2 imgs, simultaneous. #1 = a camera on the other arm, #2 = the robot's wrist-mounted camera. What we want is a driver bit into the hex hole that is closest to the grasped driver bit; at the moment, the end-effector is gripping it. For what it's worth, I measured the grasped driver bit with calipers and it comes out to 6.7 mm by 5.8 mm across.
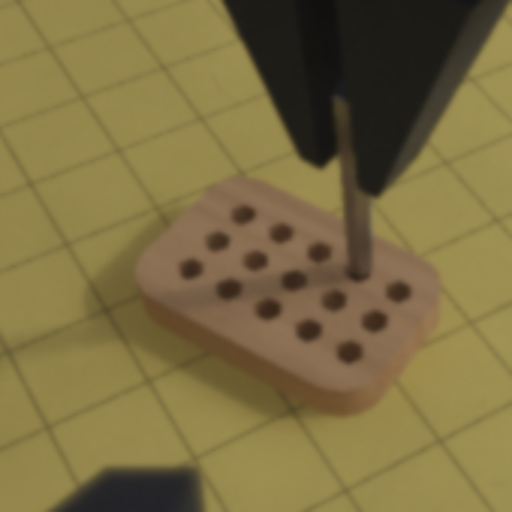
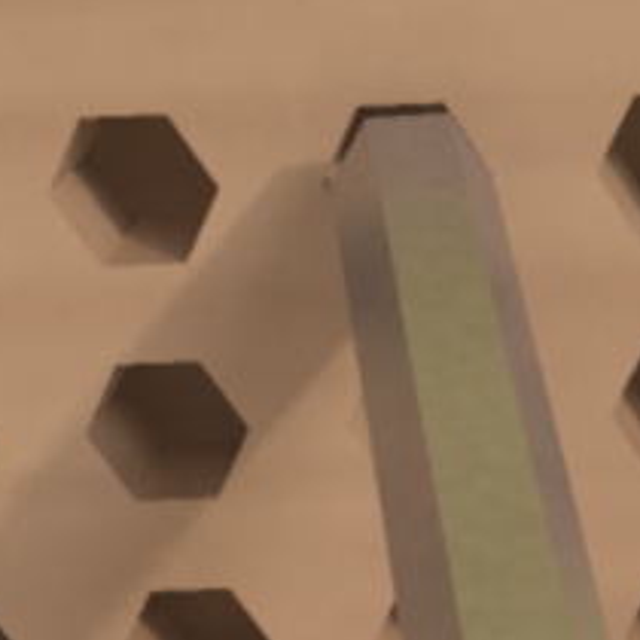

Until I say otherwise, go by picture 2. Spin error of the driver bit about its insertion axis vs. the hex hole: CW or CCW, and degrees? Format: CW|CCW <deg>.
CW 2
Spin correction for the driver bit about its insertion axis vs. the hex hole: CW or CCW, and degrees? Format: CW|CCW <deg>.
CCW 2
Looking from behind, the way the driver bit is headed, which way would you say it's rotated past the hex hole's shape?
Clockwise.
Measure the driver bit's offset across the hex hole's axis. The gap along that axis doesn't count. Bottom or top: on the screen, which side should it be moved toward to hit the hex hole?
bottom
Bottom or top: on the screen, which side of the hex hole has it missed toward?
top
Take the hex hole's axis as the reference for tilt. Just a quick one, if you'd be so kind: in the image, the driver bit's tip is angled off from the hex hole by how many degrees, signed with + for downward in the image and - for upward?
-15°
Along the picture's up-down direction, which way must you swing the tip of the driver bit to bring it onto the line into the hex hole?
Downward
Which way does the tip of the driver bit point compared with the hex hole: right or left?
Left
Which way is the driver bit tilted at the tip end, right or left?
Left
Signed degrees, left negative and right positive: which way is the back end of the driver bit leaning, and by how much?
+11°
